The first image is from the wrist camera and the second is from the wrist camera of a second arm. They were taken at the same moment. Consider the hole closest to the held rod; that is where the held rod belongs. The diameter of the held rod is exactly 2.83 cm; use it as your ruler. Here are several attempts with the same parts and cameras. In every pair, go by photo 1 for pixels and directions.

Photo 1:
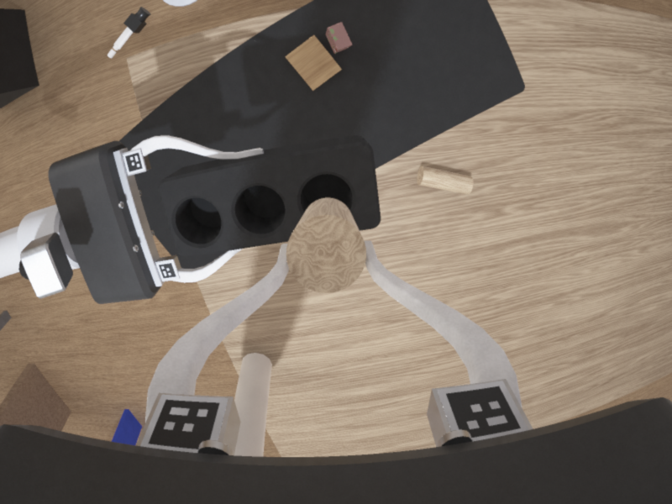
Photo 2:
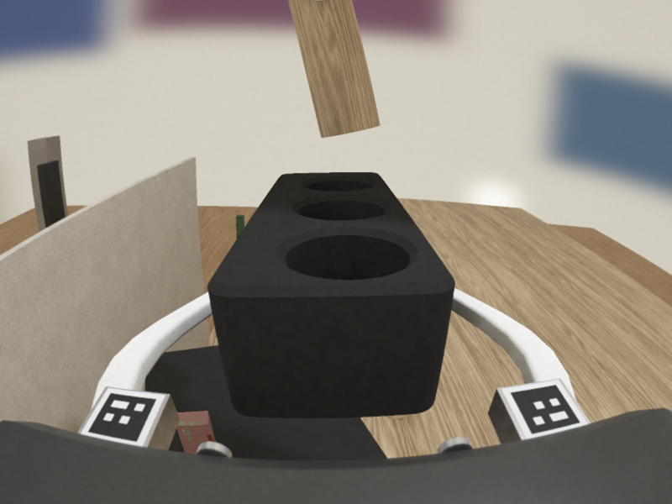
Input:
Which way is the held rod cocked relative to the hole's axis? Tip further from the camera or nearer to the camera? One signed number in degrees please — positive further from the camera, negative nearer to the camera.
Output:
12
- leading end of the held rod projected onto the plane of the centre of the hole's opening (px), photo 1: [327, 209]

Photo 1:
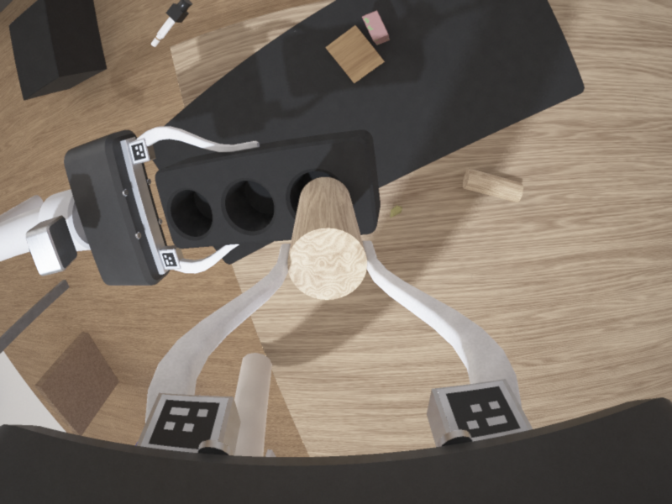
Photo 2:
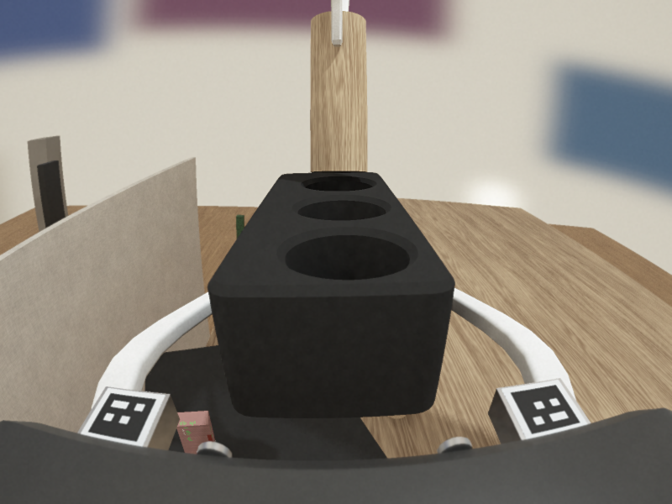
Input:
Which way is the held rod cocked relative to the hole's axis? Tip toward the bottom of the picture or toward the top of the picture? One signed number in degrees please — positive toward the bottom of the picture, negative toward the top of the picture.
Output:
1
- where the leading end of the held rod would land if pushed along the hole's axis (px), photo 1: [326, 199]

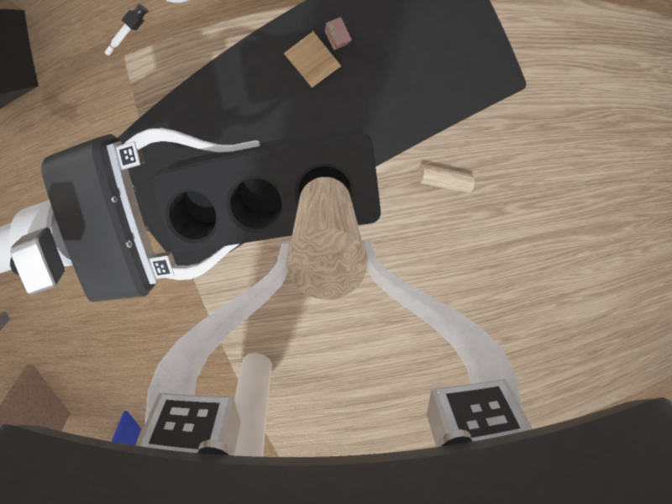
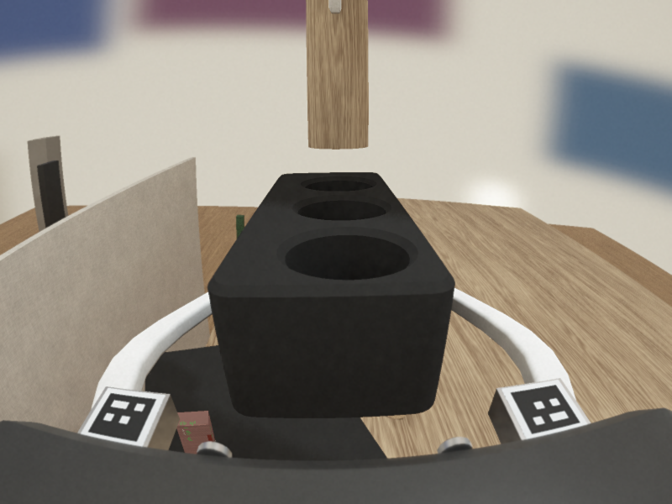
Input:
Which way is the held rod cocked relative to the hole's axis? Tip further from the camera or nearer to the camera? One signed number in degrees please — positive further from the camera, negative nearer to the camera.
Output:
0
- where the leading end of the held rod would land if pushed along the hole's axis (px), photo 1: [324, 193]

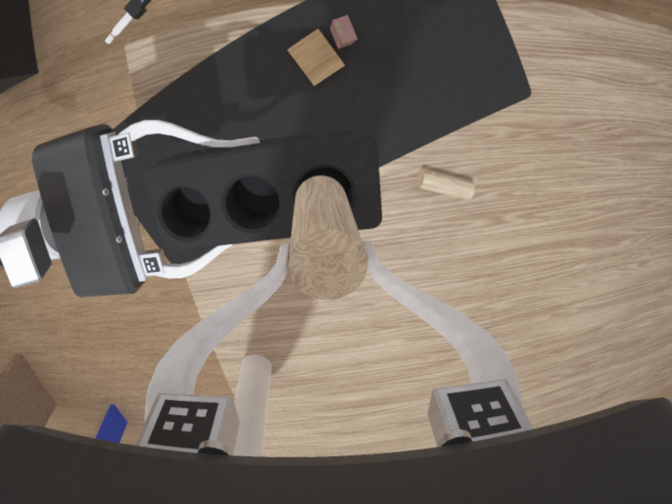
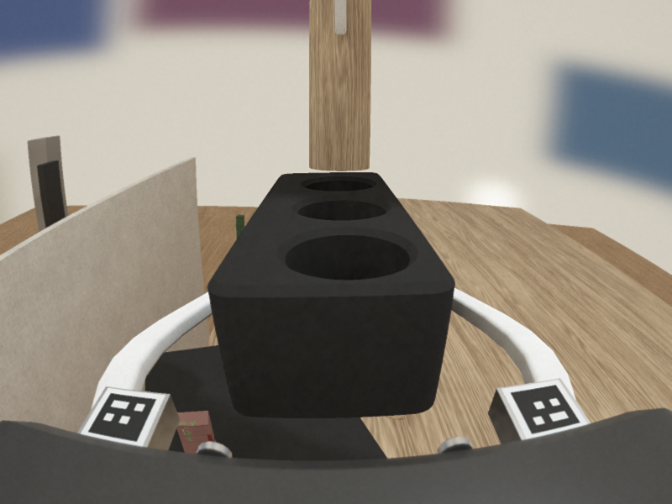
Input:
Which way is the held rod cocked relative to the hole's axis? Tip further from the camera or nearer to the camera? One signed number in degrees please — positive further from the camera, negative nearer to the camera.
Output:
-1
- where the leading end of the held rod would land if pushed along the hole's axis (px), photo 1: [320, 196]
